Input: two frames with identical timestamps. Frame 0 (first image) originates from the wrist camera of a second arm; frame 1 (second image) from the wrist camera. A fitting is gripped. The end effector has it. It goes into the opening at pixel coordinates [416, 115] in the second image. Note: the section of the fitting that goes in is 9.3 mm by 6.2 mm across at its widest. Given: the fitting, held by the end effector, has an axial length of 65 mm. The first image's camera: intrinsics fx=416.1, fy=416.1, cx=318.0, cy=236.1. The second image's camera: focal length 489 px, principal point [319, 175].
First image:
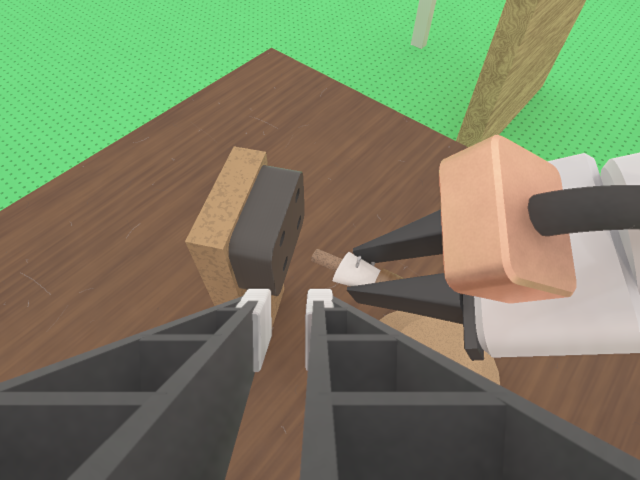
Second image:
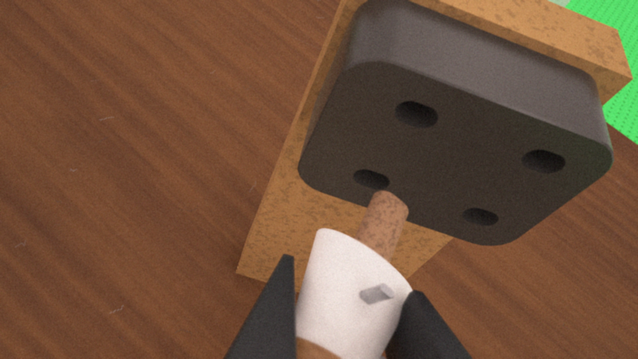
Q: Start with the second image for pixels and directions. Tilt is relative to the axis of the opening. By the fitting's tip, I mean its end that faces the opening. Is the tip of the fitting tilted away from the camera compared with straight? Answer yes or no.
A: yes
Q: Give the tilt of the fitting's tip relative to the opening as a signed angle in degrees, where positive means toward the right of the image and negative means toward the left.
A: +12°
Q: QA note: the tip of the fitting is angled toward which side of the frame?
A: Right
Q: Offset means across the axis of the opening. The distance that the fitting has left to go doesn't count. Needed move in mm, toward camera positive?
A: 10.2 mm
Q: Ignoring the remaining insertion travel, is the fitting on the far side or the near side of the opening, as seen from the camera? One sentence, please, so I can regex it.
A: It is on the far side.
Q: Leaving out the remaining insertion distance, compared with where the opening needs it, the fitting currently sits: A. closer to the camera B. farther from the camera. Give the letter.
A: B
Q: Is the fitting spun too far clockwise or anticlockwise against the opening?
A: clockwise
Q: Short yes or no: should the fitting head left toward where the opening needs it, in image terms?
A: No
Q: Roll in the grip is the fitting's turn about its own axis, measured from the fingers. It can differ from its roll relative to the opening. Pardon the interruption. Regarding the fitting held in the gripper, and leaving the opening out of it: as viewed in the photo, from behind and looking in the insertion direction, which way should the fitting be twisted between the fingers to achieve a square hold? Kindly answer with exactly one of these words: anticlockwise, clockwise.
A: anticlockwise
